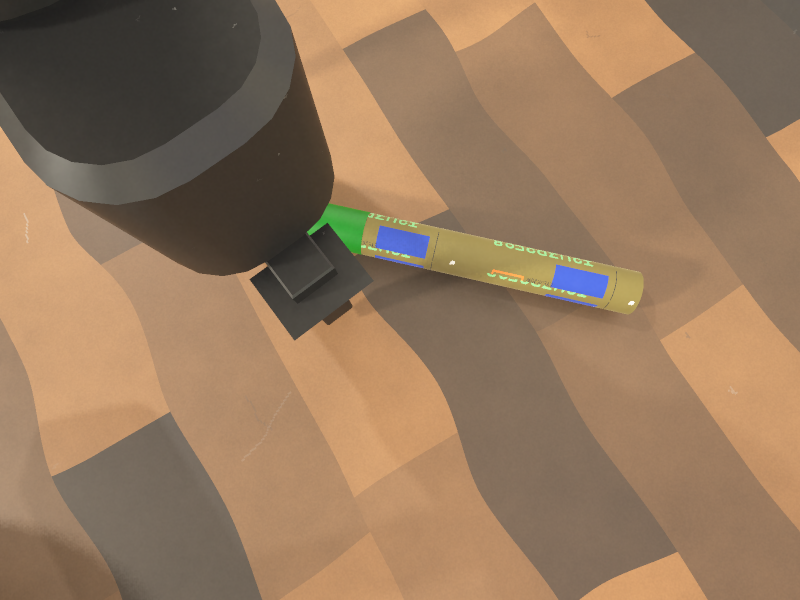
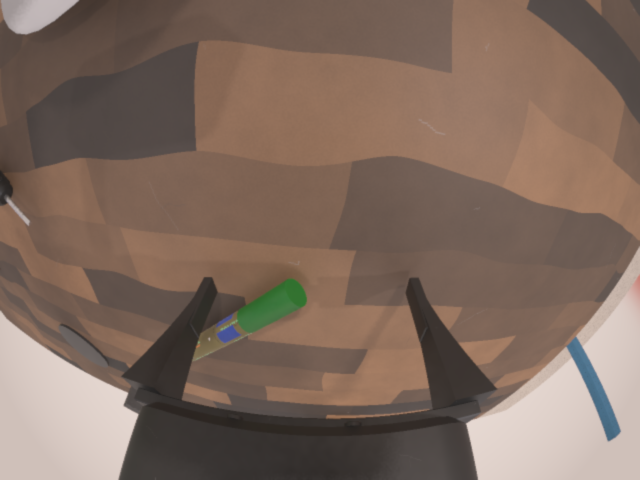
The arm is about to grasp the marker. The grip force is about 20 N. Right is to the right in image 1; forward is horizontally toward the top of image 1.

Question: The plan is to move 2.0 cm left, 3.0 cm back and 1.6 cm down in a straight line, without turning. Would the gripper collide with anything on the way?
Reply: Yes.
